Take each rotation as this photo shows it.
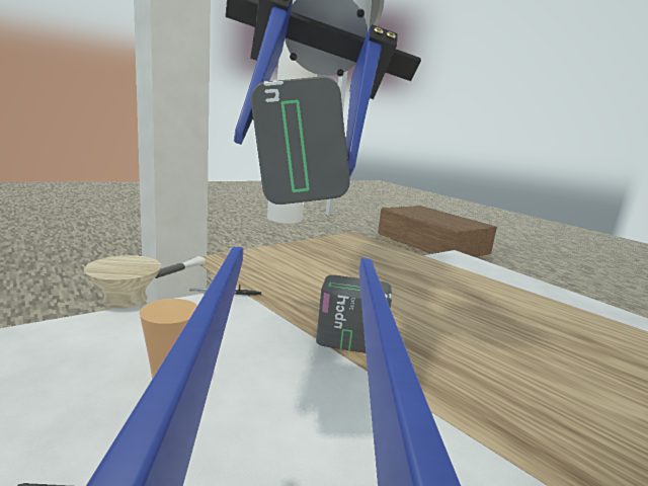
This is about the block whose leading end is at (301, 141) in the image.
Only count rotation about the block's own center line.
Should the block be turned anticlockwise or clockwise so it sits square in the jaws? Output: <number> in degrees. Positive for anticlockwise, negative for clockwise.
-23
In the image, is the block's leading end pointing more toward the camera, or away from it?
toward
